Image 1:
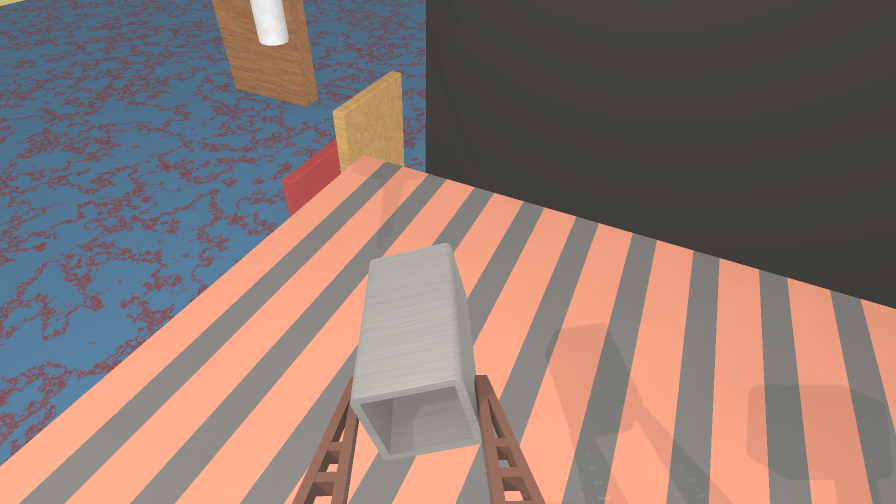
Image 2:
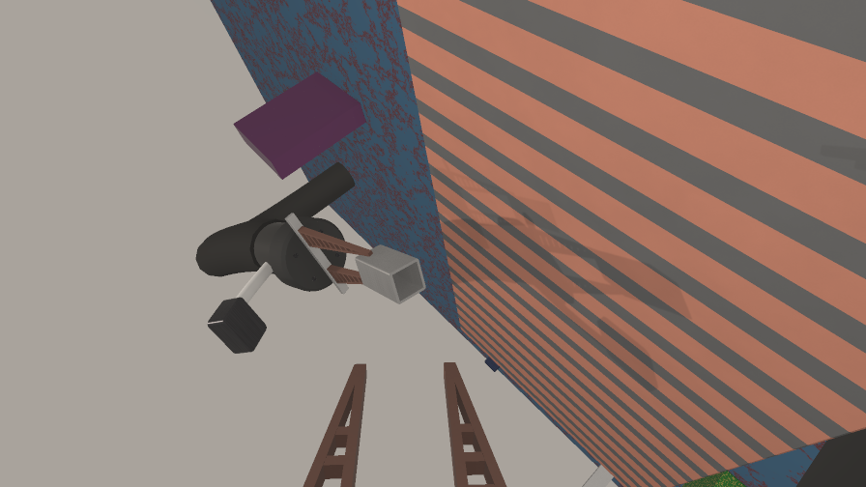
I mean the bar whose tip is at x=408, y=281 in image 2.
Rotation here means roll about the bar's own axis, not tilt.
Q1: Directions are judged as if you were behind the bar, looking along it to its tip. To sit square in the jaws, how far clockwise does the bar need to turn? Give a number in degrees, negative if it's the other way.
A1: 16
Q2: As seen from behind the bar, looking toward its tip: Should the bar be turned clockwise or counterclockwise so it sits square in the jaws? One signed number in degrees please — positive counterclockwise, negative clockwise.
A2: -16
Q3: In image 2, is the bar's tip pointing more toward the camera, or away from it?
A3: Toward
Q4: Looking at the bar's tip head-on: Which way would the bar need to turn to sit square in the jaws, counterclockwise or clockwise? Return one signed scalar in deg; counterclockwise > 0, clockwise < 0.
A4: 16
